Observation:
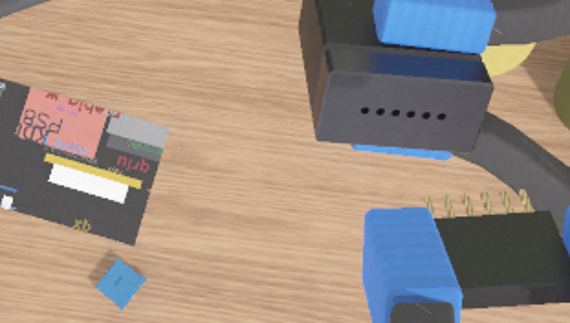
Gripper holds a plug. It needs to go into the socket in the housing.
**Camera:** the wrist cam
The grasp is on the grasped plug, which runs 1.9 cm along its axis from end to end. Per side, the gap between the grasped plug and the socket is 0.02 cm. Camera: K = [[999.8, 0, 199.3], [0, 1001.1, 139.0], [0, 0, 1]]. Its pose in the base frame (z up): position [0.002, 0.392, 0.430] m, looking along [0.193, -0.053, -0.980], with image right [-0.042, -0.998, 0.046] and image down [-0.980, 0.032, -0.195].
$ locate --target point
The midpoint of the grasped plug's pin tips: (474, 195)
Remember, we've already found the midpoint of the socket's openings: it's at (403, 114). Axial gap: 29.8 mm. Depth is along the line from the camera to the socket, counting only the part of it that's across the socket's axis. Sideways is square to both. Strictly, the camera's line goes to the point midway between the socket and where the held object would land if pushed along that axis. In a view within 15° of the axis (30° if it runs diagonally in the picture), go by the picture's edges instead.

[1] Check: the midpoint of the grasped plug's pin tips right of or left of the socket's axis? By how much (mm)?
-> 6.2 mm right
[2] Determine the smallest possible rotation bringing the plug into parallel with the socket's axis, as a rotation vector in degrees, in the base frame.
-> [0, -1, 0]
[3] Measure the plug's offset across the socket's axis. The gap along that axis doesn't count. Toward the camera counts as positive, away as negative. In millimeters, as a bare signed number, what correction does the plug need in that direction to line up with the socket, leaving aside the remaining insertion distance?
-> -5.9
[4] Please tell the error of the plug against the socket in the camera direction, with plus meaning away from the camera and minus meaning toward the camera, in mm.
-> -5.9 mm
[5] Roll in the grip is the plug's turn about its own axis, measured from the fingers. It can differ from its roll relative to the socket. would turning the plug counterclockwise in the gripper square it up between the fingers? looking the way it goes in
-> no
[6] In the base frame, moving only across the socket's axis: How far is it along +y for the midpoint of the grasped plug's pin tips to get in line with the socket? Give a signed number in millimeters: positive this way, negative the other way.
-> 3.6
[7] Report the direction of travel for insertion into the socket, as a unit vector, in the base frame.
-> [0.74, -0.06, -0.67]
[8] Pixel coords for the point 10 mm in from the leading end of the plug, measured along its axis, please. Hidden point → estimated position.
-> (491, 245)
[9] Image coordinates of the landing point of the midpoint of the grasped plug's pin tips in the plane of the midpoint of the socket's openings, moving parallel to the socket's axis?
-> (432, 74)
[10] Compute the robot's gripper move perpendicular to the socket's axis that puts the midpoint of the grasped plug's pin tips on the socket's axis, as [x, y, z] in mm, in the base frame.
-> [-5.0, 3.6, -5.9]
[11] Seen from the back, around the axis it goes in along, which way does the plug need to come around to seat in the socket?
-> Clockwise
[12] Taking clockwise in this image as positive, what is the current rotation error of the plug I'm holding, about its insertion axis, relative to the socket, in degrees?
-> -11°
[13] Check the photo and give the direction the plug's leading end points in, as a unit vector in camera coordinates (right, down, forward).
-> [0.00, -0.59, 0.81]
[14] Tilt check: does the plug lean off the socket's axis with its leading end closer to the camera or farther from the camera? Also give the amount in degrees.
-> 1 degree farther
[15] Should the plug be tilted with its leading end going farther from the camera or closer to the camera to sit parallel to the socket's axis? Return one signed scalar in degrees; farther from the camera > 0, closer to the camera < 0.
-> -1
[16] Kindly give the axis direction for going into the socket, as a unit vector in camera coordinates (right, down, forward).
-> [0.00, -0.60, 0.80]
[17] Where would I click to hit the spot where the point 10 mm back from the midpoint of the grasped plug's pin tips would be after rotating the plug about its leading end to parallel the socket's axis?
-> (491, 246)
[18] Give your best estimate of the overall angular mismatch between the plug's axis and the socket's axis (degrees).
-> 1
